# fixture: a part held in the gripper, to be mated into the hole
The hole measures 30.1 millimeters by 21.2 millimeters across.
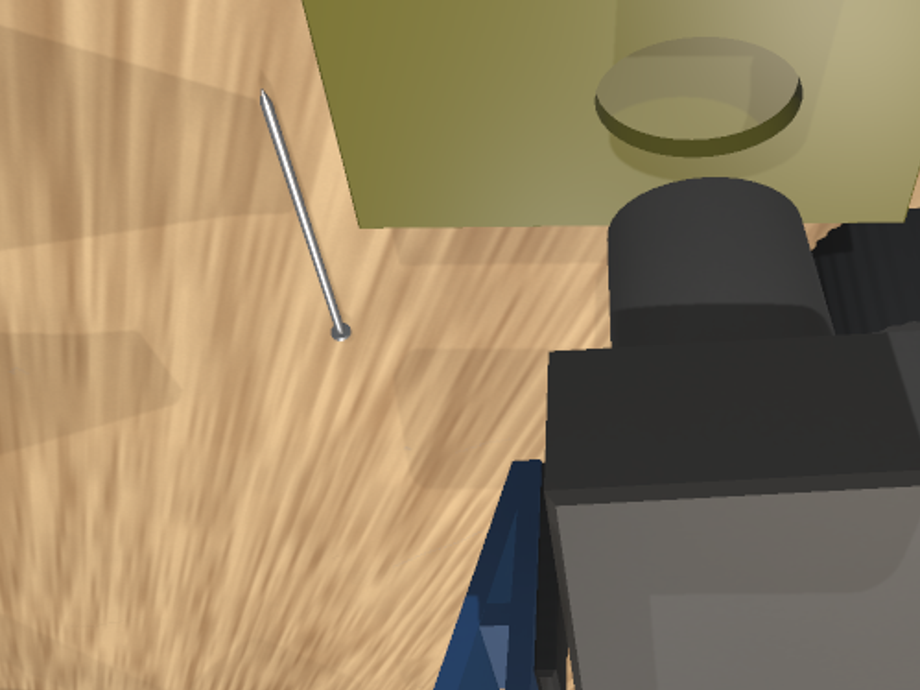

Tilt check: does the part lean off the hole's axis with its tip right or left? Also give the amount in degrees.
left, 1°
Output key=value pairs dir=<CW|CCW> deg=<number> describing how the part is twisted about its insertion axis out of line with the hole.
dir=CCW deg=3
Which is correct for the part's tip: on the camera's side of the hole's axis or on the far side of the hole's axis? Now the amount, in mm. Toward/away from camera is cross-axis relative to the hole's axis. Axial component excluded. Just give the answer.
far side, 18 mm
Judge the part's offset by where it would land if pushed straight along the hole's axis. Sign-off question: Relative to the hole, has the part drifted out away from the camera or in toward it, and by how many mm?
Out away from the camera, 18 mm
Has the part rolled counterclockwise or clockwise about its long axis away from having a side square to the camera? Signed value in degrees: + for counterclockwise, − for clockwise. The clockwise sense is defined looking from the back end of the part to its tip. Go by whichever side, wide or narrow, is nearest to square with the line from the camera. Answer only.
-8
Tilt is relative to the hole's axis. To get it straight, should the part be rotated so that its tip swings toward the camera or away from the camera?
Toward the camera
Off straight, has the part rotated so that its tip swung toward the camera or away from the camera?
Away from the camera
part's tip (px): (704, 233)
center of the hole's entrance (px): (698, 100)
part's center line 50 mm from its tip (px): (748, 506)
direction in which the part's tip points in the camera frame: [-0.03, -0.65, 0.76]
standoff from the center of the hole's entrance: 9 mm
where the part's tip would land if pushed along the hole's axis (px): (699, 192)
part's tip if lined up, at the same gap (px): (704, 141)
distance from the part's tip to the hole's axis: 18 mm
